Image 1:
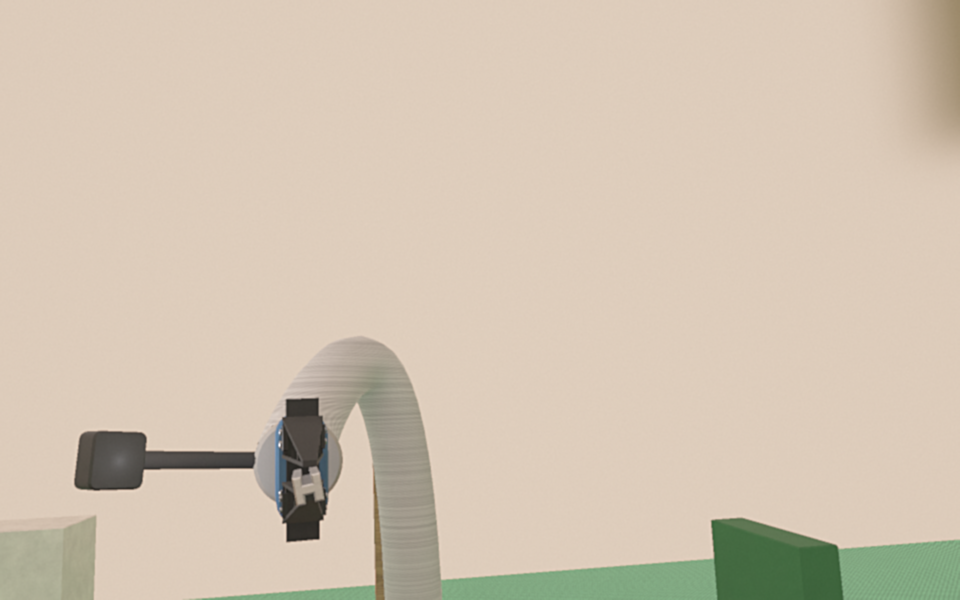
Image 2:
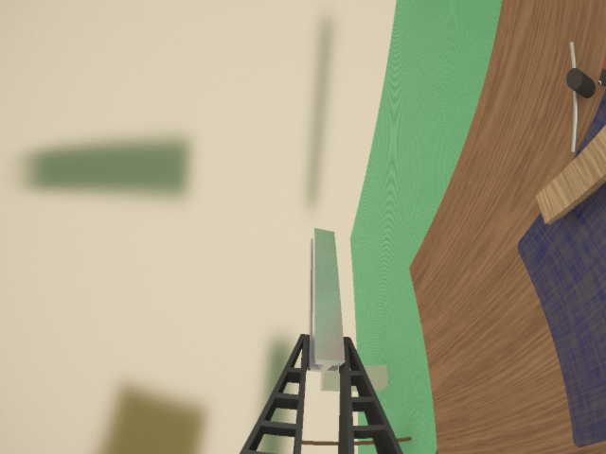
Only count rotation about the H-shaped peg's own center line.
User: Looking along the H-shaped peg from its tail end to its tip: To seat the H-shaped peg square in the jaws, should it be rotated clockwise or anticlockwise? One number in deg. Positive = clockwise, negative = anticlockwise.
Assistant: -10
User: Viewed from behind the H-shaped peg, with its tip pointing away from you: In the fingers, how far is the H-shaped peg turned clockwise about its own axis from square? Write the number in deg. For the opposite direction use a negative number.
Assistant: 10
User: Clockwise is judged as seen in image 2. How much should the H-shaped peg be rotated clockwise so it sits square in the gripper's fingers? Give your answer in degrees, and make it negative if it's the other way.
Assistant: -10
